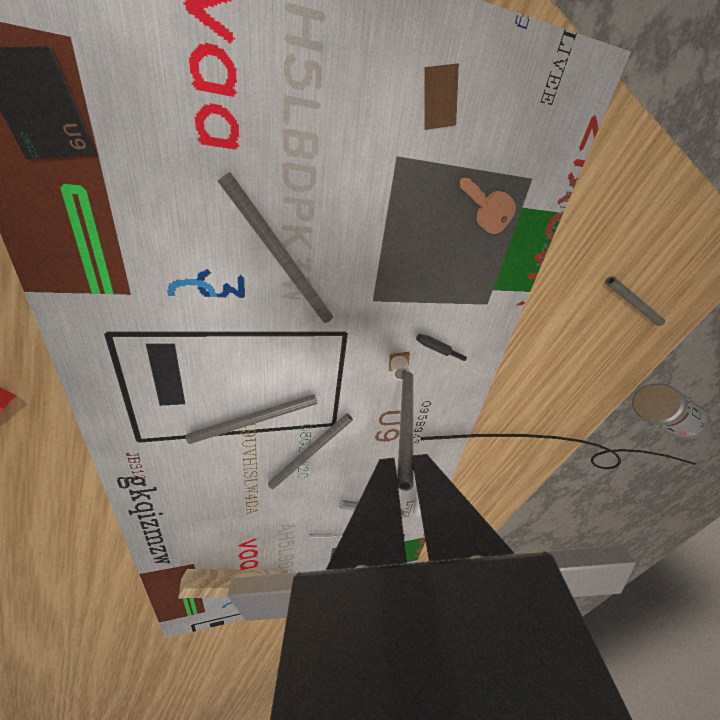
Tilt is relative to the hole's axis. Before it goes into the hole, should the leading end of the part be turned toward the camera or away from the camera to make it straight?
toward
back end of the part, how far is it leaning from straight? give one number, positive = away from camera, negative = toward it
-5°
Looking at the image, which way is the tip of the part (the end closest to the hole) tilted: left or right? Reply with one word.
right
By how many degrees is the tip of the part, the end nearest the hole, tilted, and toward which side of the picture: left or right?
7° to the right
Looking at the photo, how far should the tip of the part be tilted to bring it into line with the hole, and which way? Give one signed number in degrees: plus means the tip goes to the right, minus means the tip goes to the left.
-7°
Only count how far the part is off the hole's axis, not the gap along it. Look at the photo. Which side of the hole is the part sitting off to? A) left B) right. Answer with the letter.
B
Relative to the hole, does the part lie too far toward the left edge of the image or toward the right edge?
It lies too far toward the right edge.
